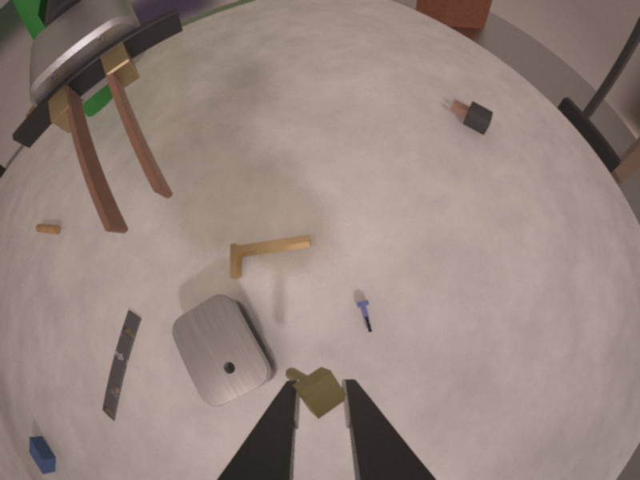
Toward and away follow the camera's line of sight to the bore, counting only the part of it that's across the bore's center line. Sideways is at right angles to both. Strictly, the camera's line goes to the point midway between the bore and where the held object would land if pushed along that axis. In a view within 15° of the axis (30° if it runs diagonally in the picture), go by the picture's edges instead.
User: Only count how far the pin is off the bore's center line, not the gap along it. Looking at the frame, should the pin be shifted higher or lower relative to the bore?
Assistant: Higher
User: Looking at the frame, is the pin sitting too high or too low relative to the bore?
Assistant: Too low
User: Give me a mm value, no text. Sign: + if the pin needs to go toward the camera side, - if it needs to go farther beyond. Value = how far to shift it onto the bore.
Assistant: -32
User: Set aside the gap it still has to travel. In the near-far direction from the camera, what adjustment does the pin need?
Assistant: Move it farther from the camera.
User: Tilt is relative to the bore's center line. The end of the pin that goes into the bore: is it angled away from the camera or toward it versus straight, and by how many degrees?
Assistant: Away from the camera, 22°
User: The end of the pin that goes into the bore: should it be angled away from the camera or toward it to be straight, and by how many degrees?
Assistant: Toward the camera, 22°
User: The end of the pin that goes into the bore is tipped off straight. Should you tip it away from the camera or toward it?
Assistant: toward
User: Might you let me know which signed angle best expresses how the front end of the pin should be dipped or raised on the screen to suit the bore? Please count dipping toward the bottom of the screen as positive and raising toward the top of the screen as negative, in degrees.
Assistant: +12°
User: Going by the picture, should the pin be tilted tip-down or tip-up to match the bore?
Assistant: tip-down
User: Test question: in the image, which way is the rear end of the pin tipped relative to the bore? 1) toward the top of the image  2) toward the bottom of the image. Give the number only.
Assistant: 2
